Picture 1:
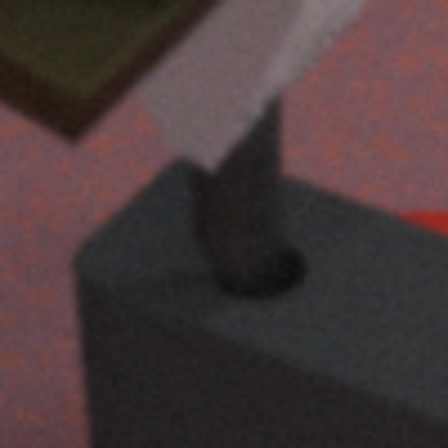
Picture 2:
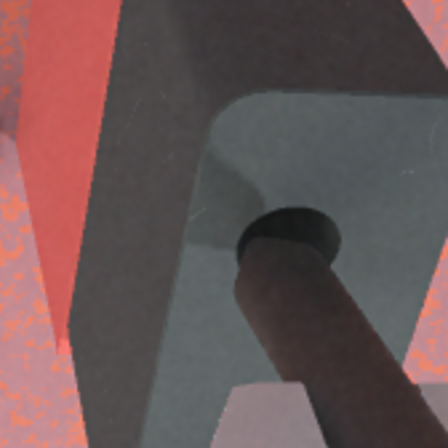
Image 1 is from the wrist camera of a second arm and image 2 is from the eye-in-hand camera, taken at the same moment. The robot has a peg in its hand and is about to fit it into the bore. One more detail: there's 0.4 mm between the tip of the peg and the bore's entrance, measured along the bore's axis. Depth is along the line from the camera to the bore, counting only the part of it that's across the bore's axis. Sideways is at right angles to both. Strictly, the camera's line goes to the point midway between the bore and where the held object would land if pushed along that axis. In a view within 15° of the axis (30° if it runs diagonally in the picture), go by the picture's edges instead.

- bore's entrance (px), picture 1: [257, 269]
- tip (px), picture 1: [240, 282]
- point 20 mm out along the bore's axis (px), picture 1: [249, 111]
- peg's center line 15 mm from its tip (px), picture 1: [236, 152]
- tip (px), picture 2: [258, 248]
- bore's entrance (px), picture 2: [288, 247]
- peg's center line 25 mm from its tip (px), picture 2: [372, 423]
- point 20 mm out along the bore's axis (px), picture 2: [346, 394]
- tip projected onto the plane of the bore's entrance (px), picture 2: [257, 245]
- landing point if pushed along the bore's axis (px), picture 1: [240, 285]
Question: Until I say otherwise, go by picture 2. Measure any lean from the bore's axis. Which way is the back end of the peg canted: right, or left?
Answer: It's canted right.
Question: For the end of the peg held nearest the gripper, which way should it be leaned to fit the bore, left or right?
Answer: left
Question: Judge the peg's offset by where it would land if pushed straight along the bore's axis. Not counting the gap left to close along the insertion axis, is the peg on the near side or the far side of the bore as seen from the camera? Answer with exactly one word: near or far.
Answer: near
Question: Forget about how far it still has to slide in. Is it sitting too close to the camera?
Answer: Yes
